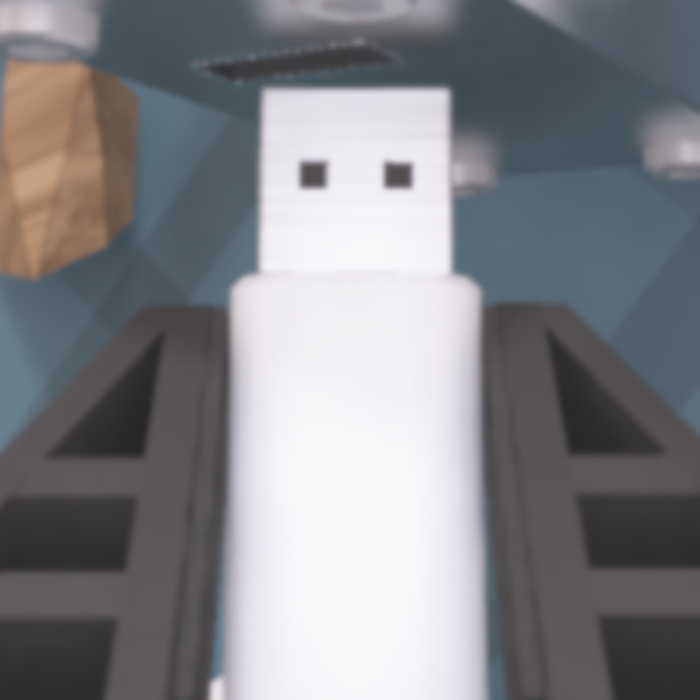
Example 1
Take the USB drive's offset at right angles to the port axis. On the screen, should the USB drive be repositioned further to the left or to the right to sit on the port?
It should be repositioned further to the left.
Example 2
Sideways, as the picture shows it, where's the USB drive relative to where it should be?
Too far right
